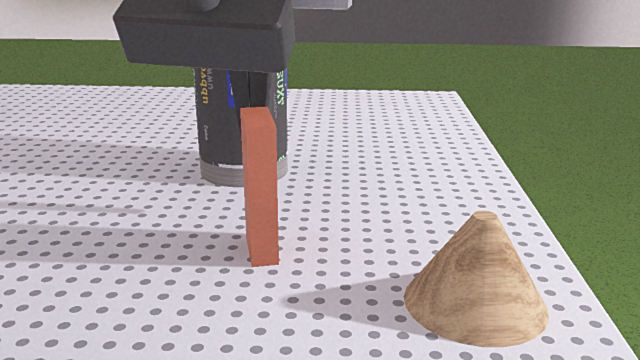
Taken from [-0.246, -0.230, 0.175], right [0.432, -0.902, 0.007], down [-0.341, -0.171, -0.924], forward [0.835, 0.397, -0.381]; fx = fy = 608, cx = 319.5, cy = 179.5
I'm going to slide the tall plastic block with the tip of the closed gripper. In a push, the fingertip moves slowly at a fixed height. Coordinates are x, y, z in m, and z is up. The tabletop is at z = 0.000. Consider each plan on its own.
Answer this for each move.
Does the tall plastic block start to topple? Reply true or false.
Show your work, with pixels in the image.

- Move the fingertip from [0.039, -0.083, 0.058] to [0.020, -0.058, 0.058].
Center of mass: [259, 186]
Path: [301, 154] to [244, 158]
The push is 0.058 m up, and the edge of the base is 0.008 m past the center of mass.
Tipping takes table friction over about 0.1, and most tables have more.
Answer: true

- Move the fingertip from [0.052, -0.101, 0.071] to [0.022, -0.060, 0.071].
Center of mass: [259, 186]
Path: [339, 130] to [248, 135]
The push is 0.071 m up, and the edge of the base is 0.008 m past the center of mass.
Tipping takes table friction over about 0.1, and most tables have more.
Answer: true
